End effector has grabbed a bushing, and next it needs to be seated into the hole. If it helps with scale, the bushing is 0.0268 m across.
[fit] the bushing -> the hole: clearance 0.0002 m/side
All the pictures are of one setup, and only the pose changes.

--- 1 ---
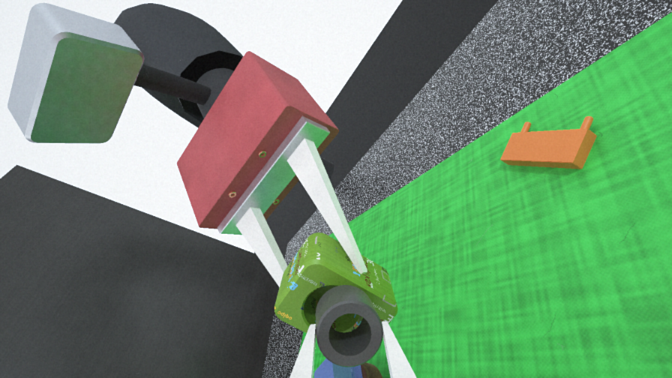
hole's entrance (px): (332, 311)
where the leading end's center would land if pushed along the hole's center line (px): (344, 307)
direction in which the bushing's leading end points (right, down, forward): [-0.07, -0.02, 1.00]

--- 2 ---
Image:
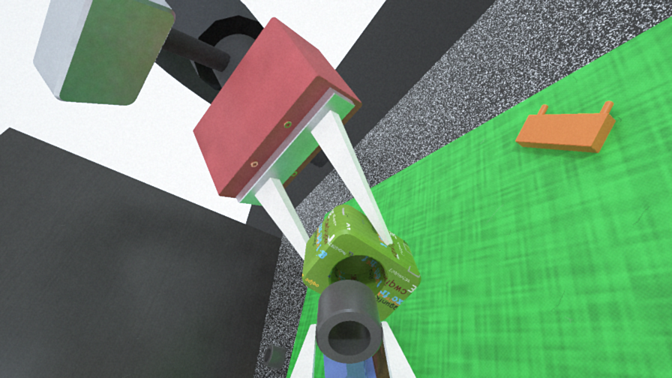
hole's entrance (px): (358, 280)
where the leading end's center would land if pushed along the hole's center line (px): (346, 286)
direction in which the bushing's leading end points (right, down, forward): [0.00, -0.30, 0.95]

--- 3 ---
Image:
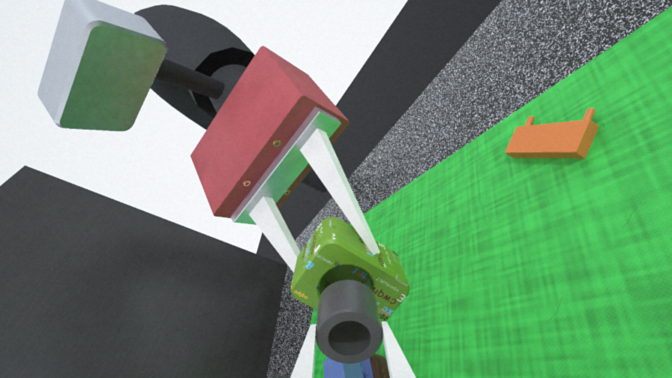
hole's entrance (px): (346, 290)
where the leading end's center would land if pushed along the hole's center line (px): (346, 290)
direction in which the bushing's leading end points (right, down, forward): [0.00, -0.30, 0.95]
